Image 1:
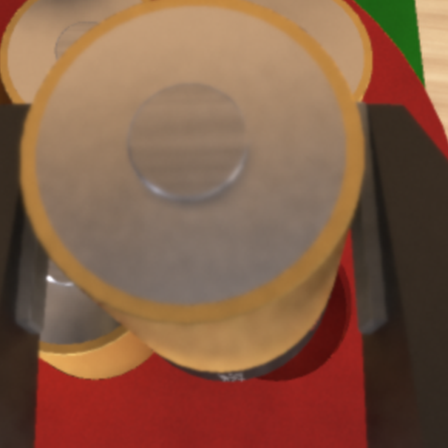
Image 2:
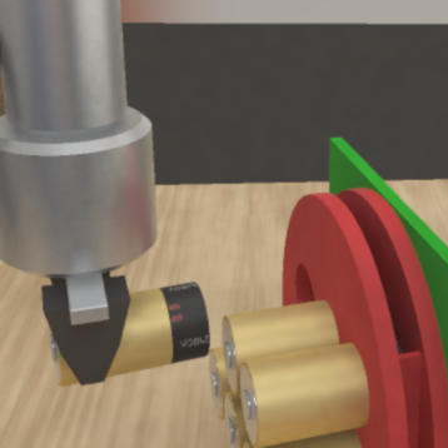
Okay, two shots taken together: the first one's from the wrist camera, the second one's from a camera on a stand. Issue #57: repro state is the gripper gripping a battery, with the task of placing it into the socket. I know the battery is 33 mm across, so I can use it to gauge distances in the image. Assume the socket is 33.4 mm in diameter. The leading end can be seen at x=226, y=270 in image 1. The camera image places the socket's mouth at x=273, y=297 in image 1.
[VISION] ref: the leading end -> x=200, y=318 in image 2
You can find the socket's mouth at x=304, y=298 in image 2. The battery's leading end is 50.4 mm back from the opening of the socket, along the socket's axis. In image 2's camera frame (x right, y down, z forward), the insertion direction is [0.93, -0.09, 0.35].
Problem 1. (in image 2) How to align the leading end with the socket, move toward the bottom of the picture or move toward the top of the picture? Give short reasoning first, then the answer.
Leading end at x=200, y=318, socket at x=304, y=298
Gap along the axis ≈ 50.4 mm
Pushed straight in, it lands at x=311, y=302
Its miss has a component of 4.1 px toward the bottom of the picture
Scale that way ≈ 2.19 px/mm
Offset = 4.1 / 2.19 = 1.9 mm
Answer: Up
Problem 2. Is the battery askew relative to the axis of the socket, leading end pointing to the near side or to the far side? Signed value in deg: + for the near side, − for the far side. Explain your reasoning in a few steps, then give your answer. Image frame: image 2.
If it were straight, the battery would be seen about 82° from end-on
It's seen about 78° from end-on
Its back end leans 82 - 78 = 4° to the near side, so its leading end points to the far side
Answer: -4
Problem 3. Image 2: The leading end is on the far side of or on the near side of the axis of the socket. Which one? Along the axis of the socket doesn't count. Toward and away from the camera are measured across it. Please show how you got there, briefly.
Leading end at x=200, y=318, socket at x=304, y=298
Gap along the axis ≈ 50.4 mm
Pushed straight in, it lands at x=311, y=302
Its miss has a component of 6.3 px to the near side
Scale that way ≈ 0.52 px/mm
Offset = 6.3 / 0.52 = 12.1 mm
Answer: Near side
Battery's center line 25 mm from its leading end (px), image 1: x=215, y=232
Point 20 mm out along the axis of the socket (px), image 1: x=281, y=279
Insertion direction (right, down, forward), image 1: [0.00, 0.45, 0.89]
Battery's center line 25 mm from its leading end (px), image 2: x=142, y=330
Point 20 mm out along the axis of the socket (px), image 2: x=262, y=305
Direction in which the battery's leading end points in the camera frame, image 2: [0.90, -0.12, 0.42]
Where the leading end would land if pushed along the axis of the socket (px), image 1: x=220, y=317
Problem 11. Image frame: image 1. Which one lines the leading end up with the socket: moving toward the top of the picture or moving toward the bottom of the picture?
Up
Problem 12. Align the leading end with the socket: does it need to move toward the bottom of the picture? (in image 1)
No
